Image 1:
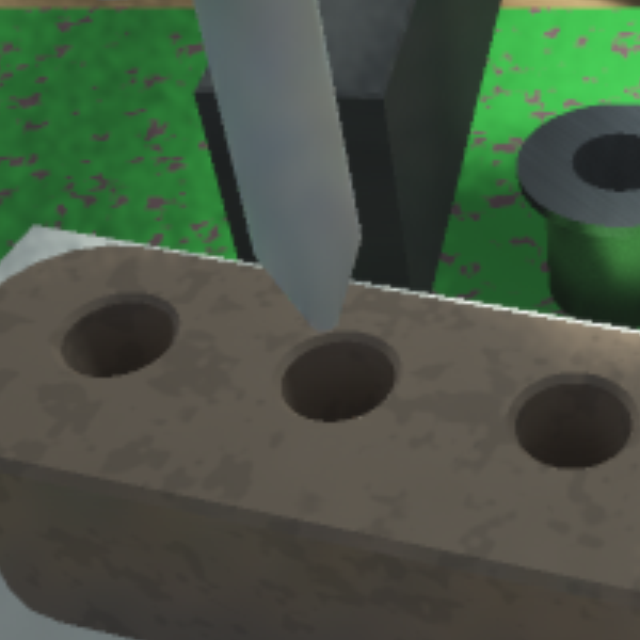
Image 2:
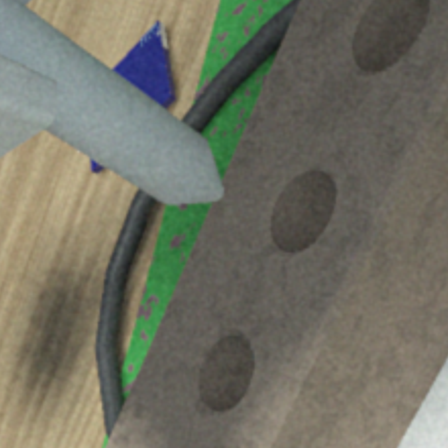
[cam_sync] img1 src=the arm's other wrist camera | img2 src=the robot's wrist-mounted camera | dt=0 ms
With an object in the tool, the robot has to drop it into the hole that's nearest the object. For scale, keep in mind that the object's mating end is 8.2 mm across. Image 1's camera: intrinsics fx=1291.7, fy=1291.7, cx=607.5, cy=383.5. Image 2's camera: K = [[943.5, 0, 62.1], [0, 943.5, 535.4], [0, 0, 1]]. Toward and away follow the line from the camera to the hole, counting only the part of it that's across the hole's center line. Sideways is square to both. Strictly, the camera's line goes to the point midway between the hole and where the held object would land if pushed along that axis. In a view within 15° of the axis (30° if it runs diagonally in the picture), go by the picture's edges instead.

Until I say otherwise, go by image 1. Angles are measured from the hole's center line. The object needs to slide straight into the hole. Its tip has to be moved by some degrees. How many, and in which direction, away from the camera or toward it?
11.0 degrees, away from the camera.
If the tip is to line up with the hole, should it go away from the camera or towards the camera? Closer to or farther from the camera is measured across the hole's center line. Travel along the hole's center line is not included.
Away
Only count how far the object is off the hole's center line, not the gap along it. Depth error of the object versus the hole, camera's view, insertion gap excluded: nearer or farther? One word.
nearer
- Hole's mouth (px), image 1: (337, 375)
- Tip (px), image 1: (325, 324)
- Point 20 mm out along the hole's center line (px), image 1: (298, 192)
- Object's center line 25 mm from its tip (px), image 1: (260, 21)
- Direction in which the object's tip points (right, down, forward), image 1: [0.05, 0.82, 0.57]
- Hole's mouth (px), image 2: (298, 209)
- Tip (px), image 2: (216, 193)
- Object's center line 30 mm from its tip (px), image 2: (44, 76)
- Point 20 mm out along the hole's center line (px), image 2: (178, 152)
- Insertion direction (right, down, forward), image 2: [0.80, 0.11, 0.58]
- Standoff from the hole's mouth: 10 mm
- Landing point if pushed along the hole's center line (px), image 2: (272, 218)
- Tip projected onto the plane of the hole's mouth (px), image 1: (343, 408)
